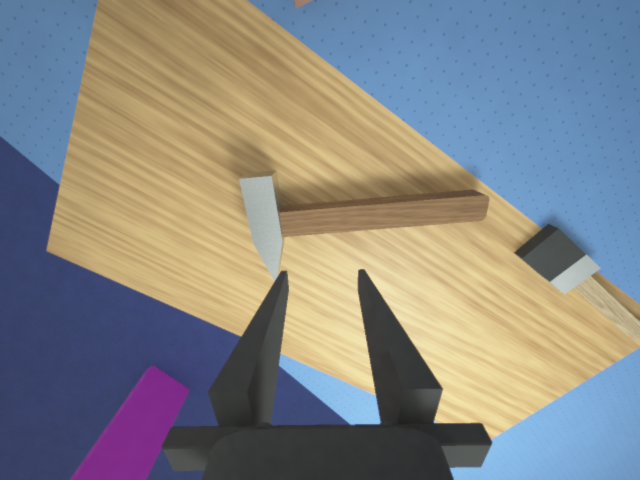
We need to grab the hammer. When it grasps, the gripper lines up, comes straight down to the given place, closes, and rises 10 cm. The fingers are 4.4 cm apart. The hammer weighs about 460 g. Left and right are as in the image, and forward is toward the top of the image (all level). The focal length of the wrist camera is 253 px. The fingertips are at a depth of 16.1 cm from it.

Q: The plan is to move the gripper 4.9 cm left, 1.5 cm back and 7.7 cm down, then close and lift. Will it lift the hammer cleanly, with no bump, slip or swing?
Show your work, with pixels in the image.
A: Open fingertips: (245, 246) and (292, 245)
Their height above the table: 1.4 cm
Way in: clear.
The fingers overlap it by 1.1 cm from their tips.
Width at the pads: 2.5 cm
Once gripped, the pads press on it about 10° from head-on.
Weight: about 460 g
Center of mass: (279, 219), 2.7 cm horizontally from the middle of where it's gripped
The pads can hold that.
Answer: Yes

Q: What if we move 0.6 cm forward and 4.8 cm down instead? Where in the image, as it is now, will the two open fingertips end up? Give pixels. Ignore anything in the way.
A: (294, 238) and (349, 237)

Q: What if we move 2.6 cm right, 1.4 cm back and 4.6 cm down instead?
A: (327, 262) and (381, 262)

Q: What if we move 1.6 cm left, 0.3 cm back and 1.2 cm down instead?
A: (266, 272) and (331, 271)

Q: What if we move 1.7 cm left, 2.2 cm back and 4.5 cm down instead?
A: (274, 270) and (327, 269)

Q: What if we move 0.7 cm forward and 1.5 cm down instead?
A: (290, 257) and (355, 256)

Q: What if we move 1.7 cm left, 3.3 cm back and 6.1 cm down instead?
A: (278, 272) and (327, 271)

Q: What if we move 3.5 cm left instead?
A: (232, 279) and (301, 278)

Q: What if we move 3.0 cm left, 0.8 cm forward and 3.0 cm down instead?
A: (251, 246) and (312, 245)
